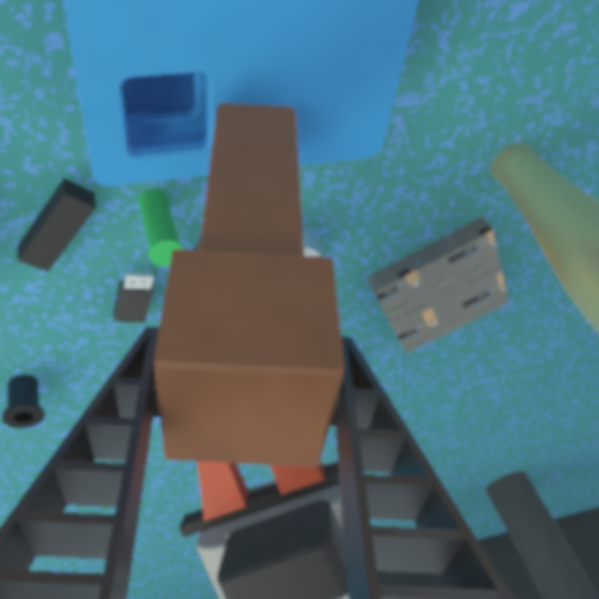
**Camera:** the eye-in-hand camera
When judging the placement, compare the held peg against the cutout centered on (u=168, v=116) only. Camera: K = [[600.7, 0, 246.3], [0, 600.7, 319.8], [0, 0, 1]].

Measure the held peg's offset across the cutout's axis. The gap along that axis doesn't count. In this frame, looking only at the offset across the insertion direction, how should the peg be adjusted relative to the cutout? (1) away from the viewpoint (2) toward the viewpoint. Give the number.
2

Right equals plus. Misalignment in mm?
24.9 mm

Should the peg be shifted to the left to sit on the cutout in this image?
Yes

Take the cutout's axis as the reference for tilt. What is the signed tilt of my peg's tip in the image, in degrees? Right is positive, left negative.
15°

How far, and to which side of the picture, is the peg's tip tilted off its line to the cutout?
15° to the right

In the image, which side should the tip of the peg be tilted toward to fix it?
Left

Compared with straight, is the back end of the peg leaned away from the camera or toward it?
Toward the camera
